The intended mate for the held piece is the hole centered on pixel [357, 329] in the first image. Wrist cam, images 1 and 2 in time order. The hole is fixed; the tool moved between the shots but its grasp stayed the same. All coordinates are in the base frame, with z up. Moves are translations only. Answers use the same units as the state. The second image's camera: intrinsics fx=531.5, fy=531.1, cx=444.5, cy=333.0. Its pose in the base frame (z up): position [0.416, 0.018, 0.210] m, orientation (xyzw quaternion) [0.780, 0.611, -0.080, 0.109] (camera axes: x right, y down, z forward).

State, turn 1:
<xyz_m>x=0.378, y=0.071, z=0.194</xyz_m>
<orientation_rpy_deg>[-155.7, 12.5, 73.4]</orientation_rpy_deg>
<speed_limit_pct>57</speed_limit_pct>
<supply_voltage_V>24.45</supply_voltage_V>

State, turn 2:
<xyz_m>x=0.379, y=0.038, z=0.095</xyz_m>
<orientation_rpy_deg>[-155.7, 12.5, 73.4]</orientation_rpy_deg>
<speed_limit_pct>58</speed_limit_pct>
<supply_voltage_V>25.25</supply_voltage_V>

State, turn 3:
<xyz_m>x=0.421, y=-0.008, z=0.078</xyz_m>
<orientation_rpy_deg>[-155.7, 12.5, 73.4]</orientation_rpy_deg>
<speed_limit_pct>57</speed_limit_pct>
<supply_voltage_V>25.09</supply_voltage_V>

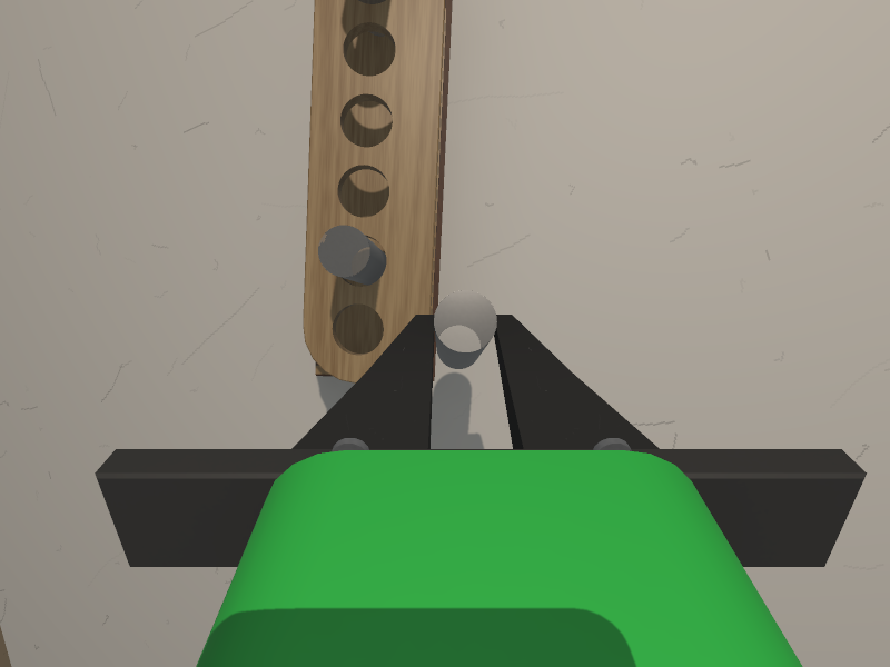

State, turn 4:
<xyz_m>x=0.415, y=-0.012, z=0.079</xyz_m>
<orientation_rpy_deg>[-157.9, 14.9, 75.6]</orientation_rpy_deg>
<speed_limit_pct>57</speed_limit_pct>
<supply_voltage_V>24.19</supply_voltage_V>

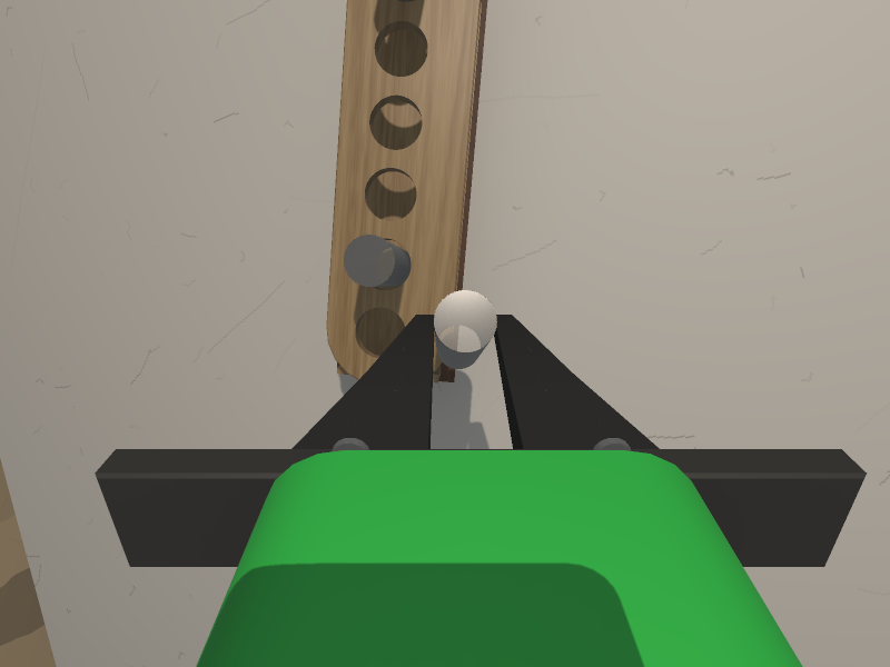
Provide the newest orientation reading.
[-157.9, 14.9, 75.6]
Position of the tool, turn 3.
x=0.421, y=-0.008, z=0.078
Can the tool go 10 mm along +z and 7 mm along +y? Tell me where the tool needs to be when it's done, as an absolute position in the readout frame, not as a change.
x=0.415, y=-0.005, z=0.089
